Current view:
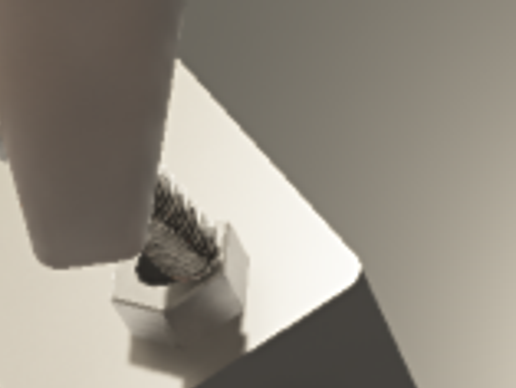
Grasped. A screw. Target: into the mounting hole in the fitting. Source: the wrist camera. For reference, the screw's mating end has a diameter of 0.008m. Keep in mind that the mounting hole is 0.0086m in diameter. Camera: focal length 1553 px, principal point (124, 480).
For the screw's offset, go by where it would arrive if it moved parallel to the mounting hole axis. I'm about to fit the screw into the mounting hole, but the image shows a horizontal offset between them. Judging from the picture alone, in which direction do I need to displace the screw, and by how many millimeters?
Left, 3 mm.
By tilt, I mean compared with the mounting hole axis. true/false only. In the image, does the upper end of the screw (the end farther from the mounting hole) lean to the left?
true
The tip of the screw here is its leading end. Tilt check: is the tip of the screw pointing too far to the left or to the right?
right
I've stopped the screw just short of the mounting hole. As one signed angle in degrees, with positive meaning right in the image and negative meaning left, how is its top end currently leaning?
-7°
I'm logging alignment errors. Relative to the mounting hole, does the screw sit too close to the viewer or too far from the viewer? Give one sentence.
It sits too close to the viewer.
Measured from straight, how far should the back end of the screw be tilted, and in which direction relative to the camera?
19°, away from the camera
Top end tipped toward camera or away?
toward
